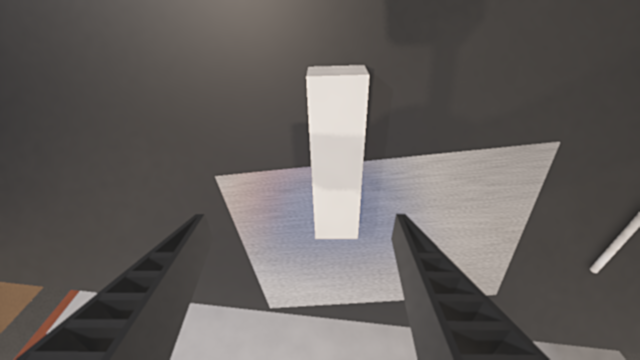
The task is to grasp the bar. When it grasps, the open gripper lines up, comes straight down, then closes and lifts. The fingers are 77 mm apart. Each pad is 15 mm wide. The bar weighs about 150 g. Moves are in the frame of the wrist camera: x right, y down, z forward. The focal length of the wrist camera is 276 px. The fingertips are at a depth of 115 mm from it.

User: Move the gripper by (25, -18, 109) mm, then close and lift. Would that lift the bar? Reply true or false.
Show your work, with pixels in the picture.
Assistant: Open fingertips: (293, 182) and (388, 182)
Their height above the table: 31 mm
Way in: clear.
Between the pads: nothing. They close 5 mm short of it.
Answer: false

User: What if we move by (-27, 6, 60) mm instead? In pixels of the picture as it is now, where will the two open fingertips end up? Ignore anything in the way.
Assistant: (205, 220) and (325, 220)

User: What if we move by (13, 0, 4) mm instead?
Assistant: (243, 225) and (421, 225)

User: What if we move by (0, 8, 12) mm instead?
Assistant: (219, 239) and (386, 239)

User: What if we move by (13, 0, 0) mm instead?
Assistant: (241, 226) and (425, 226)
